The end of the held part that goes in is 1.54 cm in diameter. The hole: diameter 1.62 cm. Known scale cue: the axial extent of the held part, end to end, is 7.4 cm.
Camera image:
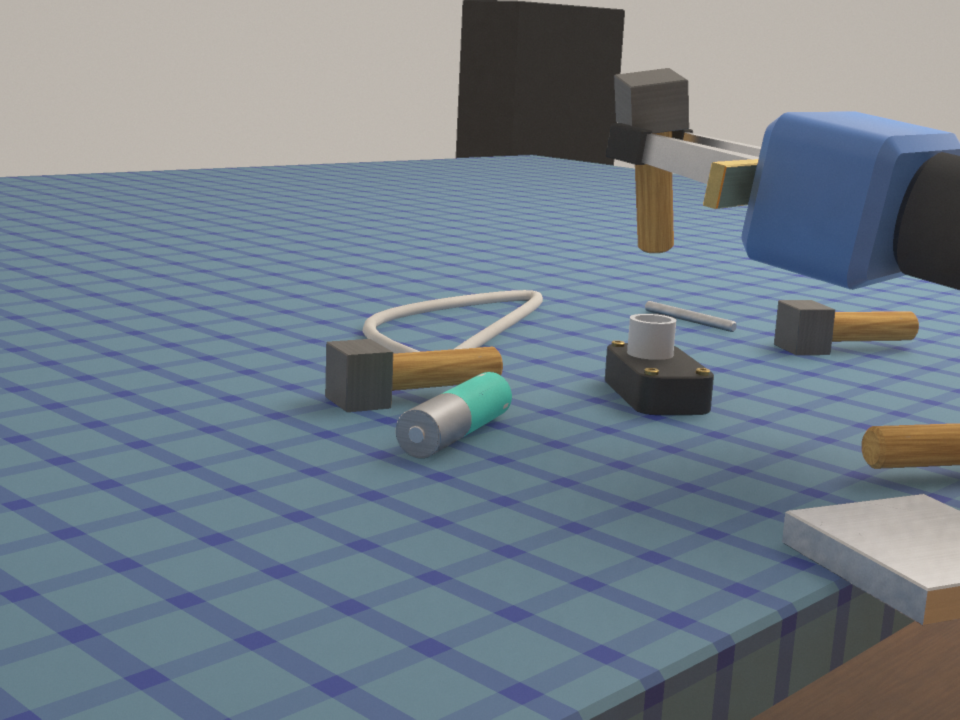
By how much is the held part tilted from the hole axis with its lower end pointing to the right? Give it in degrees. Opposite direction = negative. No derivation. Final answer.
+6
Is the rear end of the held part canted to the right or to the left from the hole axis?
left
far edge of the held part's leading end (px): (656,243)
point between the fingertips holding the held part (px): (634,139)
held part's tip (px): (655,248)
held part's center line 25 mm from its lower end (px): (654,192)
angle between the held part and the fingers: 96°
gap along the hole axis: 32.0 mm
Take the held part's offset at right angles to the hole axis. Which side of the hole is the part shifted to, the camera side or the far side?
The camera side, 6.9 mm.
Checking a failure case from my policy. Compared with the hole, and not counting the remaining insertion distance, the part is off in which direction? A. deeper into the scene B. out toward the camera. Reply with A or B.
B
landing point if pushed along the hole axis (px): (649,321)
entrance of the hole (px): (653,318)
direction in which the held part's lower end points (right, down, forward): [0.08, 0.90, 0.42]
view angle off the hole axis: 78°
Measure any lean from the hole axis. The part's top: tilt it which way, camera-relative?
Away from the camera.
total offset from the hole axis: 7.1 mm
